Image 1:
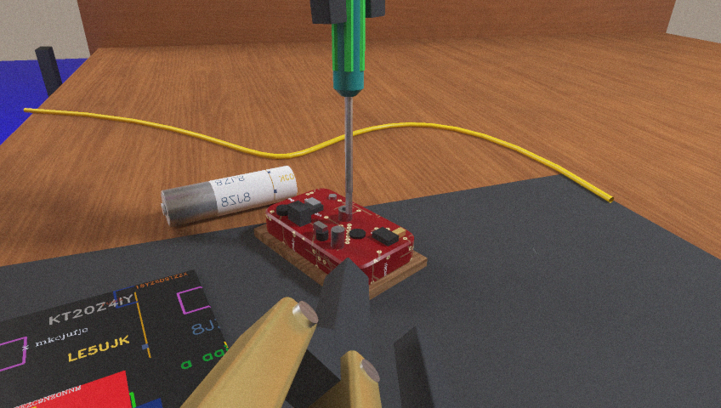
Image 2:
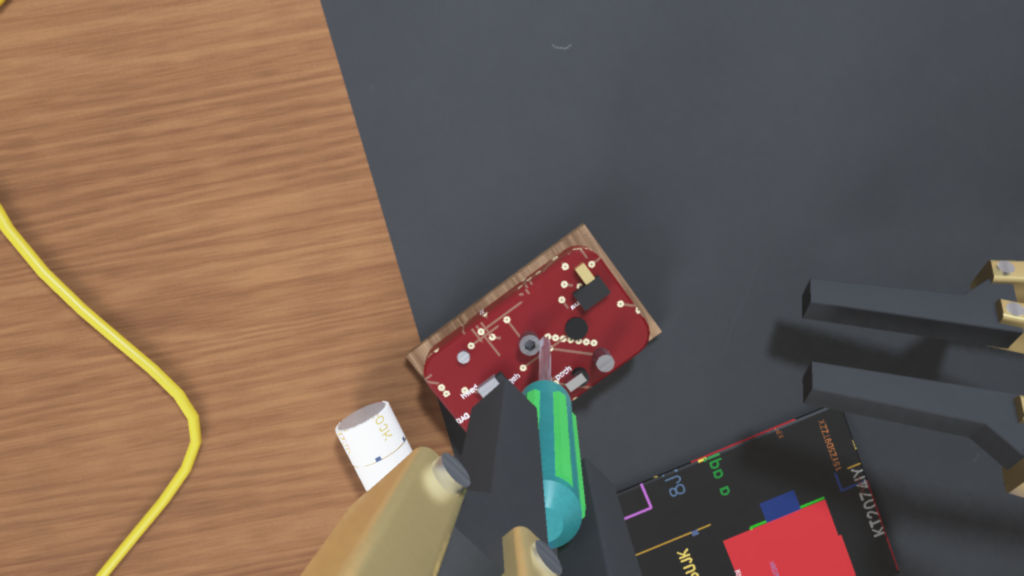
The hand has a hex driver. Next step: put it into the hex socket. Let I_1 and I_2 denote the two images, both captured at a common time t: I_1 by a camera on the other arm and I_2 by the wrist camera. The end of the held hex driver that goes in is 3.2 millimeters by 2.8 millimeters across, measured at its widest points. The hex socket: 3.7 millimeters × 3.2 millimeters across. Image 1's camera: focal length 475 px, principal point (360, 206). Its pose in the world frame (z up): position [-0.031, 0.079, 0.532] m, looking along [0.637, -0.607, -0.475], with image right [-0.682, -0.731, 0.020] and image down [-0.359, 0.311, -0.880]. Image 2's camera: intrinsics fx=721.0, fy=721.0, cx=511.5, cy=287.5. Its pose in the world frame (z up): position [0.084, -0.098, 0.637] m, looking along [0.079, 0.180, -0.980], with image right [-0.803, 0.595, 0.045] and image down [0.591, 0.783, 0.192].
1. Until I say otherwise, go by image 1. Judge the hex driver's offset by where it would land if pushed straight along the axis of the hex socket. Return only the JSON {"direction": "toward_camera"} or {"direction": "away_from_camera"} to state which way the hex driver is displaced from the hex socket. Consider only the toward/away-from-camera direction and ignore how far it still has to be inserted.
{"direction": "toward_camera"}
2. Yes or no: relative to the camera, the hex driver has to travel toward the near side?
No
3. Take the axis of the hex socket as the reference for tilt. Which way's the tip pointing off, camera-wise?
Toward the camera.
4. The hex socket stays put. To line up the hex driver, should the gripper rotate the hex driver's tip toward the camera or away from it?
Rotate the tip 5° away from the camera.
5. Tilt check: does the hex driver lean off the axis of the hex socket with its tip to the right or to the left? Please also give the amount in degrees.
1° right
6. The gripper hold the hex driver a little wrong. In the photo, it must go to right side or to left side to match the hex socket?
Left side
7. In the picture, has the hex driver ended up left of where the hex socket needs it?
No
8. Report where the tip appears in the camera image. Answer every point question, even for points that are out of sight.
(349, 213)
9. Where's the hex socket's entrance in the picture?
(345, 208)
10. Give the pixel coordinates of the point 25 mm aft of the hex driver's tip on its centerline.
(348, 158)
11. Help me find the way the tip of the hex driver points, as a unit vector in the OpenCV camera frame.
[0.00, 0.92, 0.39]
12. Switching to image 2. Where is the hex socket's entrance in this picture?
(530, 345)
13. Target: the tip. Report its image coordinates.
(545, 341)
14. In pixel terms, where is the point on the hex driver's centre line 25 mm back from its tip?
(544, 366)
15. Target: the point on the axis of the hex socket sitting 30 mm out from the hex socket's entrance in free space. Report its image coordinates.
(538, 376)
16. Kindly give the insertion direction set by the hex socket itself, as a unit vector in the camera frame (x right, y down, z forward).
[-0.05, -0.19, 0.98]
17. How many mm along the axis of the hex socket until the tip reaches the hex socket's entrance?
0.3 mm
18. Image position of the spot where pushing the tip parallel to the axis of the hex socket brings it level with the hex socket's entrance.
(545, 341)
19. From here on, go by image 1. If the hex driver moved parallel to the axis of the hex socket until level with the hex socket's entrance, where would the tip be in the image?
(349, 213)
